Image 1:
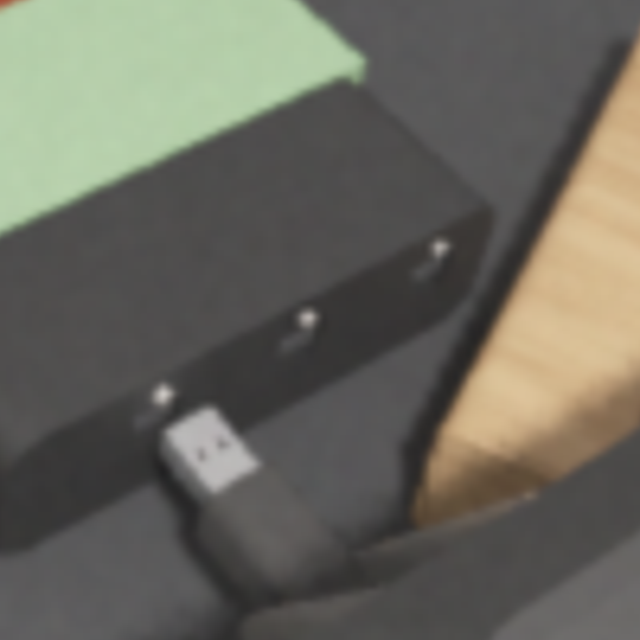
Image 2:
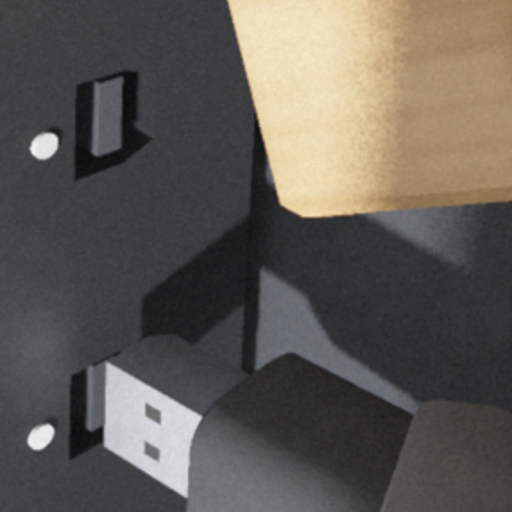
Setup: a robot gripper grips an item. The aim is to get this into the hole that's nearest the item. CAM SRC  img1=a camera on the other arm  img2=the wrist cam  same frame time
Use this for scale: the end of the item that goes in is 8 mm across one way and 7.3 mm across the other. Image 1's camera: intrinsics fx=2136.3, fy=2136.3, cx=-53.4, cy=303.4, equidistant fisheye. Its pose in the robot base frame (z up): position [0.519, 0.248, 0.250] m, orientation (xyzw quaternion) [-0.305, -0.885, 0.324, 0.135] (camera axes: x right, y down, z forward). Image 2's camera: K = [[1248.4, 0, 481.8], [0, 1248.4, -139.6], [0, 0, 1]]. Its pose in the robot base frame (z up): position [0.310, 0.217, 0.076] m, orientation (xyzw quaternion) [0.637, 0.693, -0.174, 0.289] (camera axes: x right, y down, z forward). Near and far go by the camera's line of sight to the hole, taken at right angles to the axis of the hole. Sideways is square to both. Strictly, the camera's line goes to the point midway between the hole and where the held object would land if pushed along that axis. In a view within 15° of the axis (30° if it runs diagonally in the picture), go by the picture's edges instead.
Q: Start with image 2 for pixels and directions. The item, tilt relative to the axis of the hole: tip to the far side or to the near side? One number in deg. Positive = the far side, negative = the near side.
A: -4

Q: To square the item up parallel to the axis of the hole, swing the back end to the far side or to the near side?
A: Near side

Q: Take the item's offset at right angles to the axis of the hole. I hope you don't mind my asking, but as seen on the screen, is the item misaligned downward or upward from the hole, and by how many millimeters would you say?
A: Upward, 2.4 mm

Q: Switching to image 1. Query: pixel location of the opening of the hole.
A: (156, 423)

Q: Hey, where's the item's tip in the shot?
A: (181, 432)

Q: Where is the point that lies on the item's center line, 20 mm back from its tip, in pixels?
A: (268, 540)

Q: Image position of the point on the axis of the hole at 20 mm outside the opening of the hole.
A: (245, 523)

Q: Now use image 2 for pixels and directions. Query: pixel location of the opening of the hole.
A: (108, 398)

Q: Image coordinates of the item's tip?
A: (137, 381)

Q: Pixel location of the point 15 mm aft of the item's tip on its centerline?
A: (270, 458)

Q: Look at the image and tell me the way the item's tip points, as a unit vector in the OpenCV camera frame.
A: [-0.84, -0.20, 0.50]

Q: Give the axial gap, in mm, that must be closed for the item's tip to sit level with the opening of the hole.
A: 2.6 mm

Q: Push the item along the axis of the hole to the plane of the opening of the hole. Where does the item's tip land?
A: (118, 367)

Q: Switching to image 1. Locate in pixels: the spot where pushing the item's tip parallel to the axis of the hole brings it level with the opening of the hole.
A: (170, 420)

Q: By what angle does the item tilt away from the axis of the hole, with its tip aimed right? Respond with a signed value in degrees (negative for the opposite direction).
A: +3

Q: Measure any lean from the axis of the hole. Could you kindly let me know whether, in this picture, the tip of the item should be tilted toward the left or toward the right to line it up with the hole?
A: The tip should be tilted toward the left.

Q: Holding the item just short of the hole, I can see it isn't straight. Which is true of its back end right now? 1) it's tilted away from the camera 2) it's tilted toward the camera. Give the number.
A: 1

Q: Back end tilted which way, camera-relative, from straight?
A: Away from the camera.
